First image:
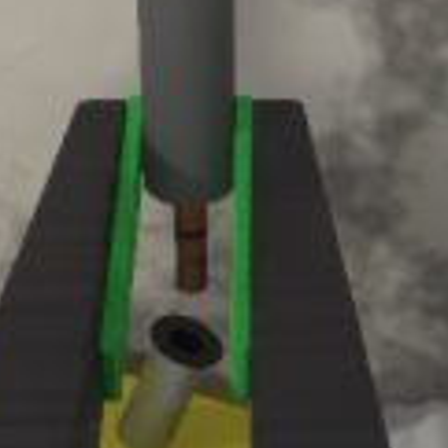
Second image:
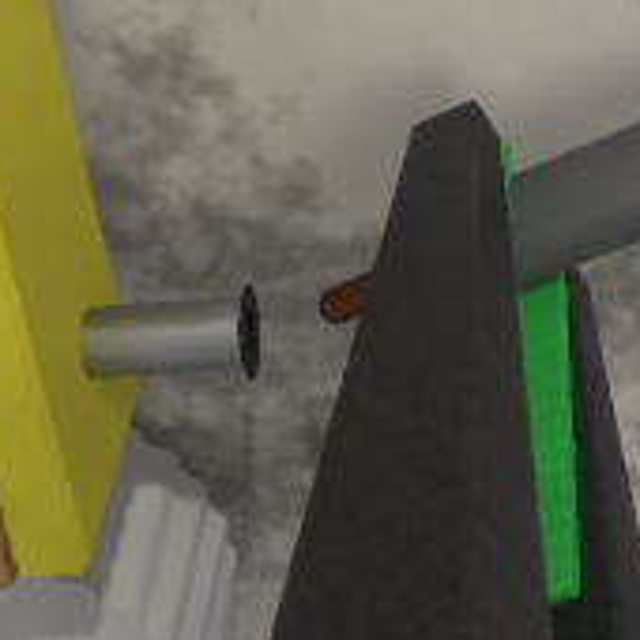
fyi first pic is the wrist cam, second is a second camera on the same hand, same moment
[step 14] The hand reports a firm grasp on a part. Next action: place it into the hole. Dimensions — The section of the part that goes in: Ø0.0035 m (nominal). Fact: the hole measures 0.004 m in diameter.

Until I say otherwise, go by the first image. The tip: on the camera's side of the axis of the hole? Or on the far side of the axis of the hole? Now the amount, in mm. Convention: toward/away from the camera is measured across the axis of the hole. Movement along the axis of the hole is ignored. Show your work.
The first image: tip at (192, 288), hole at (186, 341)
The second image: tip at (325, 310), hole at (250, 332)
Let g be the gap along the axis, d the offset away from the first image's camera, and s the offset to the right in the first image
s ≈ -1.9 mm
In the first image it looks 5.5 mm out along the axis: 0.79 g + 0.61 d = 5.5
In the second image it looks 6.9 mm out along the axis: 0.98 g + 0.19 d + 0.09 s = 6.9
Solving: g = 7.3 mm, d = -0.4 mm
=> 0.4 mm to the camera's side
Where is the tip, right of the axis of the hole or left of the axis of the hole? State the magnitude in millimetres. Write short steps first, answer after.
Tip at (192, 288), hole at (186, 341)
Gap along the axis ≈ 7.3 mm
Pushed straight in, it lands at (170, 337)
Its miss has a component of 17.1 px left
Scale that way ≈ 9.04 px/mm
Offset = 17.1 / 9.04 = 1.9 mm
=> 1.9 mm left
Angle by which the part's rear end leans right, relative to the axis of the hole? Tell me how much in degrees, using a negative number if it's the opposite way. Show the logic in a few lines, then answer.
Tip at (192, 288)
30 mm back along its center line: (186, 48)
If it were straight, that would be at (292, 68)
The difference has a component of 104.1 px left
At about 9.96 px/mm, that's 104.1 / 9.96 = 10.5 mm
Its rear end leans asin(10.5 / 30) = 20° that way, so its tip points right
=> -20
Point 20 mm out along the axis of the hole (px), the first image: (250, 204)
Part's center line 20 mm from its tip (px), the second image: (521, 229)
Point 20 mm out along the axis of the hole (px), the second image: (465, 317)
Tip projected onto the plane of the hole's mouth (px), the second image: (246, 315)
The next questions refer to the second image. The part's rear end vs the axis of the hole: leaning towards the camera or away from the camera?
Towards
